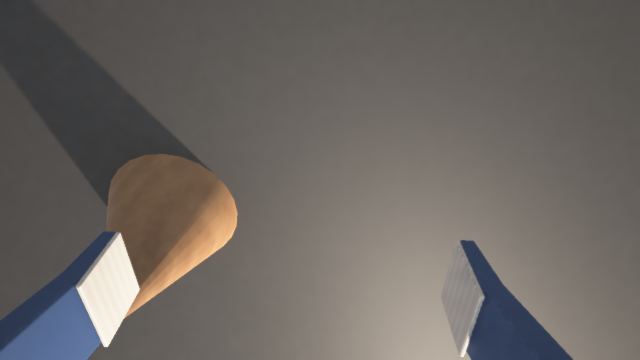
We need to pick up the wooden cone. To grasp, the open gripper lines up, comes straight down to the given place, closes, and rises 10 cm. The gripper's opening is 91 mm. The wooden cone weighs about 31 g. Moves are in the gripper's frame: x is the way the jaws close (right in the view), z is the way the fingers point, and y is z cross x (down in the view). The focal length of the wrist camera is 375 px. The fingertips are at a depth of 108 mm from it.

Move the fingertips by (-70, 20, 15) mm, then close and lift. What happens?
It's held firmly, and lifts cleanly.
